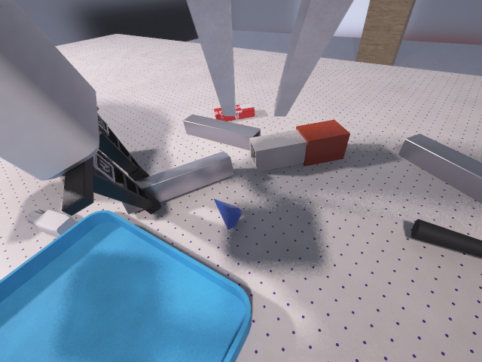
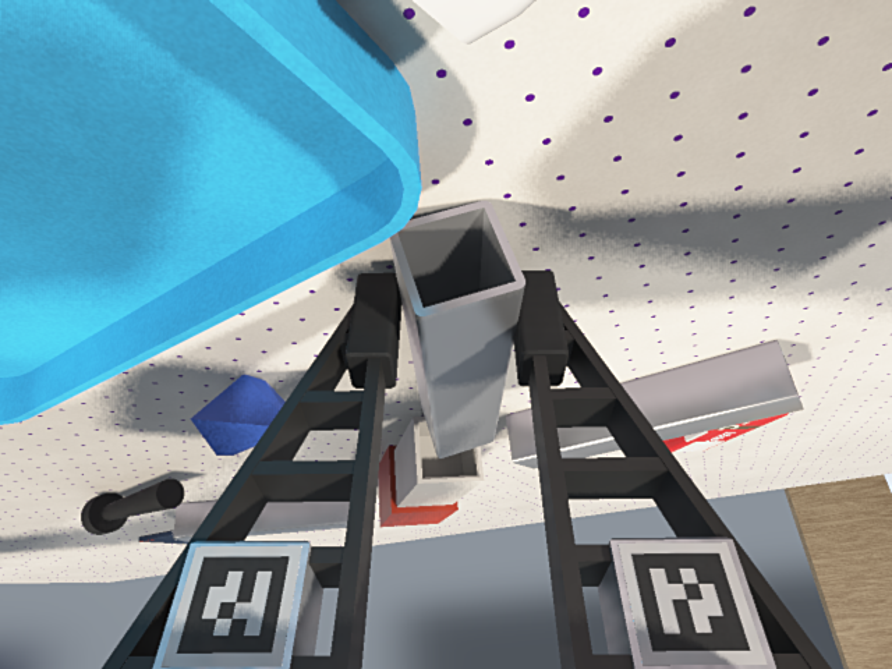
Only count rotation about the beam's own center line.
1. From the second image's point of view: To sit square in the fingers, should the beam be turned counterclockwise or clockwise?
clockwise
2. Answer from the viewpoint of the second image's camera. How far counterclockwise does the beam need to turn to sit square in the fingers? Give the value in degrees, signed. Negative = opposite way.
-17
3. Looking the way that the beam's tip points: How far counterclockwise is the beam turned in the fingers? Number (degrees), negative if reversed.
17
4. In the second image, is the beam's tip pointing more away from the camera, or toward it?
away
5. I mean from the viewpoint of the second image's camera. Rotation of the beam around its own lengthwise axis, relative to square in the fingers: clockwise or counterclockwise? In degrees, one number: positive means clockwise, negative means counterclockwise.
-17
